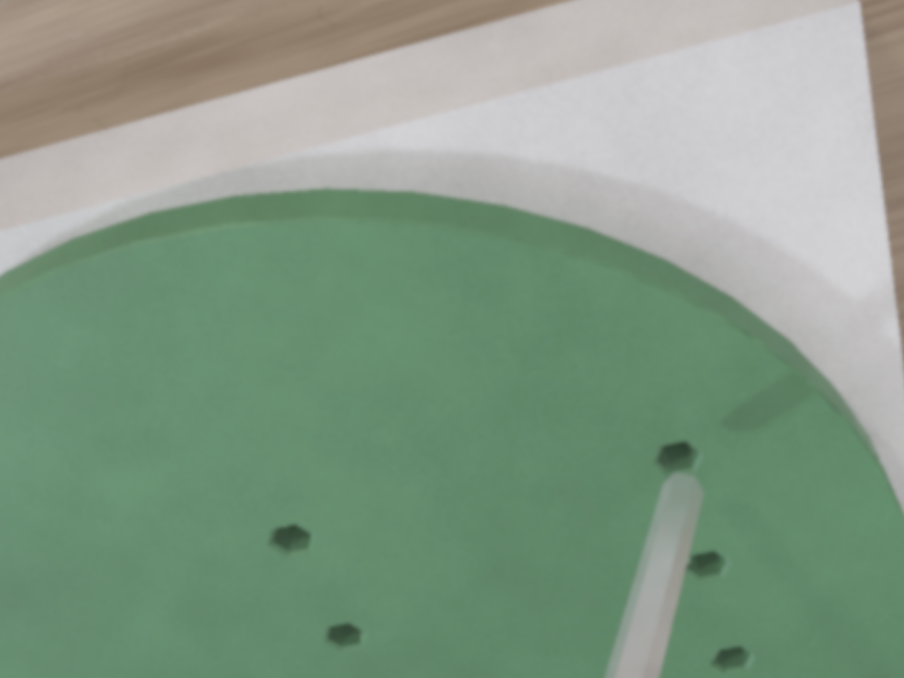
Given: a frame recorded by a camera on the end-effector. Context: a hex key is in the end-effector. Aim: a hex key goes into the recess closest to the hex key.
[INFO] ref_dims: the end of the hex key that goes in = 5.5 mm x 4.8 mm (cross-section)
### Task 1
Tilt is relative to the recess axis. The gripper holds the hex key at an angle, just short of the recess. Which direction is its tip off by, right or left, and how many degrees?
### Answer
Right, 16.7 degrees

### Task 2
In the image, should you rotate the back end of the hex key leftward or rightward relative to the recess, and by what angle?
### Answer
Rightward, 16.7°

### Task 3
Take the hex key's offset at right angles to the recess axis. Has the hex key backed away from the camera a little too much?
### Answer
No

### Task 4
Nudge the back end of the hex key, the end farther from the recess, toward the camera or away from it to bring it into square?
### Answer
Away from it

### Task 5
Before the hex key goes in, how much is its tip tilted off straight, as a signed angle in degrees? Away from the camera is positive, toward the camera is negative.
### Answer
+11.3°

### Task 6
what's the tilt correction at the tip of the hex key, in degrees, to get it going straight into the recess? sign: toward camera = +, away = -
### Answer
+11.3°

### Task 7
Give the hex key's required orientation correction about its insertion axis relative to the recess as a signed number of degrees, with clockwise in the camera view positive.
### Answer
-16.3°
